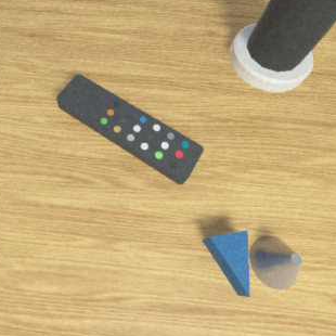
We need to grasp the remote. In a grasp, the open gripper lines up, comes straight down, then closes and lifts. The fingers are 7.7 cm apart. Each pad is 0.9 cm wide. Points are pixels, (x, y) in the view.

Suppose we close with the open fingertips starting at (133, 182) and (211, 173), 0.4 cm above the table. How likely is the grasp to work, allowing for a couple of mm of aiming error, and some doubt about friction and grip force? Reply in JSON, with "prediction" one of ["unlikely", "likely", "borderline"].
{"prediction": "unlikely"}
